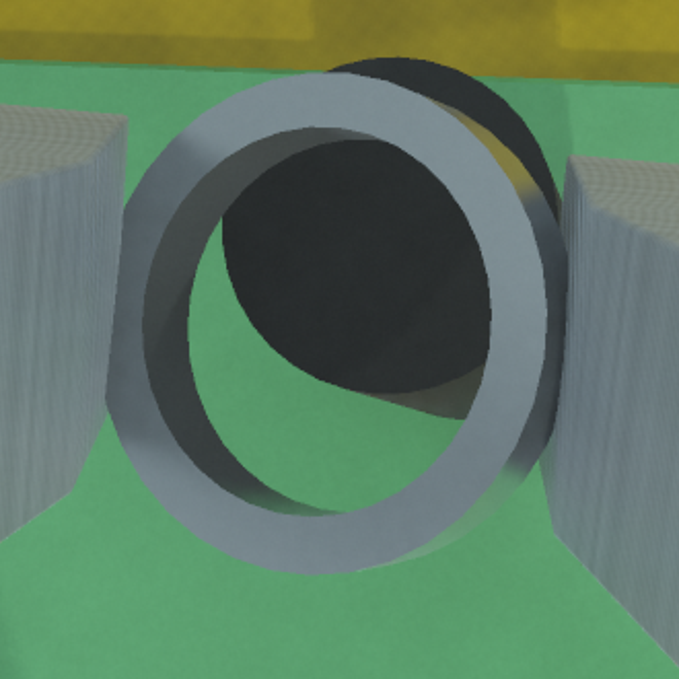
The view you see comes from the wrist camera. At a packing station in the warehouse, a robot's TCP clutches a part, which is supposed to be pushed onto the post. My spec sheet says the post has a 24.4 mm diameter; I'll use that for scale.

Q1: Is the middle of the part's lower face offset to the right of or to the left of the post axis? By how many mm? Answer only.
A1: 1.6 mm left
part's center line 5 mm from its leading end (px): (317, 319)
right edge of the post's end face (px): (557, 219)
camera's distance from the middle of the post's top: 13.5 cm
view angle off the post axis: 12 degrees
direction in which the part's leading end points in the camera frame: [0.41, 0.14, 0.90]
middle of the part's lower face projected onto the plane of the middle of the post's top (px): (365, 330)
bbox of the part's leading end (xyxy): [144, 87, 577, 566]
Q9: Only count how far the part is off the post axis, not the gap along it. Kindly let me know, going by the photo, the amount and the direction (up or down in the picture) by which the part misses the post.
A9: Down, 7.7 mm
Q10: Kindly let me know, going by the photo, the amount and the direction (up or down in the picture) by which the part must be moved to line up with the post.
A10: Up, 7.7 mm
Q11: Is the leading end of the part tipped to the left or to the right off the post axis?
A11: right
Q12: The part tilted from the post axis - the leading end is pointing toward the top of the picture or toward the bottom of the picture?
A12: up
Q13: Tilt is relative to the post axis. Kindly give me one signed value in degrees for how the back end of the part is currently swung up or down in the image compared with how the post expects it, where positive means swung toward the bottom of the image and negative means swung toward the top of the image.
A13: +2°
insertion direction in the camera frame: [0.15, 0.19, 0.97]
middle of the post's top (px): (387, 222)
